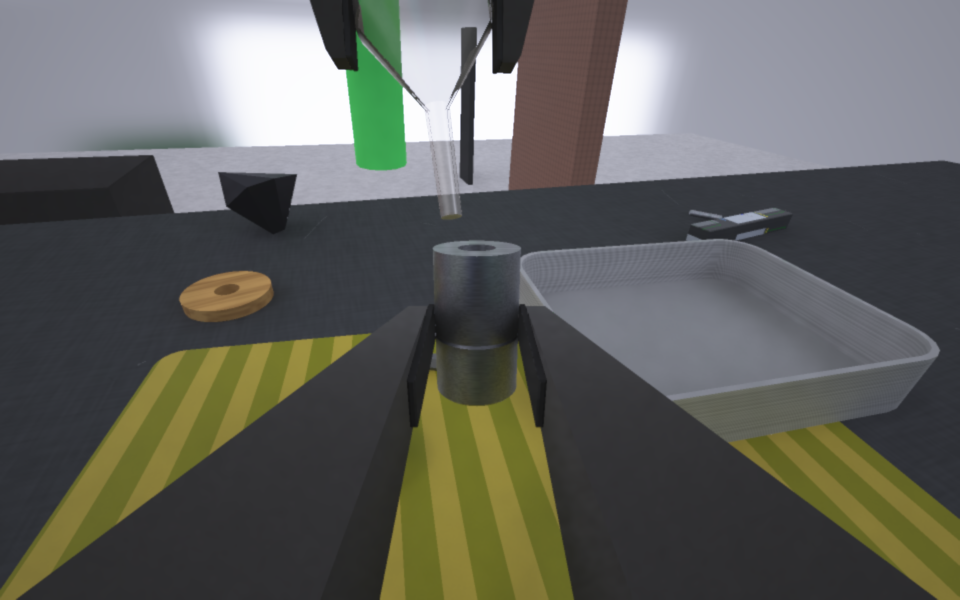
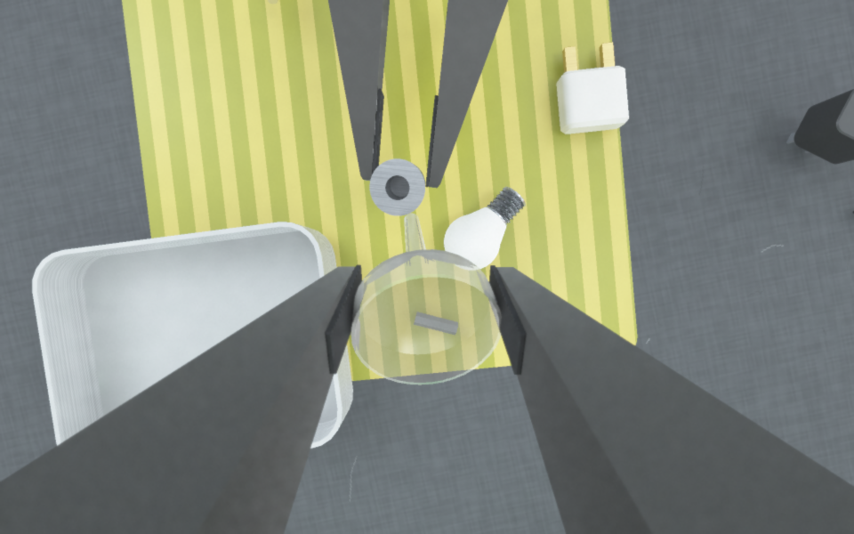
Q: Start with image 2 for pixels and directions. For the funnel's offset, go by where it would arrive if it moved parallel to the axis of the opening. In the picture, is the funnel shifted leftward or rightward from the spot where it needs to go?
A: It's shifted rightward.

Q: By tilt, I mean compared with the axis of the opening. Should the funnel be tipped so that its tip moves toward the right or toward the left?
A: Its tip should move toward the right.

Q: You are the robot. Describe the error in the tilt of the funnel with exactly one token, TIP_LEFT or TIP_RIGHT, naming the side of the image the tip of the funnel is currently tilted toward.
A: TIP_LEFT

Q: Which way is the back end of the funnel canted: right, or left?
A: It's canted right.

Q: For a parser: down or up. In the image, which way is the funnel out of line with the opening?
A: down

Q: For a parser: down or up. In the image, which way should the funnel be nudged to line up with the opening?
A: up

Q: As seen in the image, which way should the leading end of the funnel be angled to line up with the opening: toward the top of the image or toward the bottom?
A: bottom

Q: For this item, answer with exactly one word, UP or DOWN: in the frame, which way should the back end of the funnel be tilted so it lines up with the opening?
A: UP

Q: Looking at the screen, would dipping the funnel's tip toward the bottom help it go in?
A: Yes
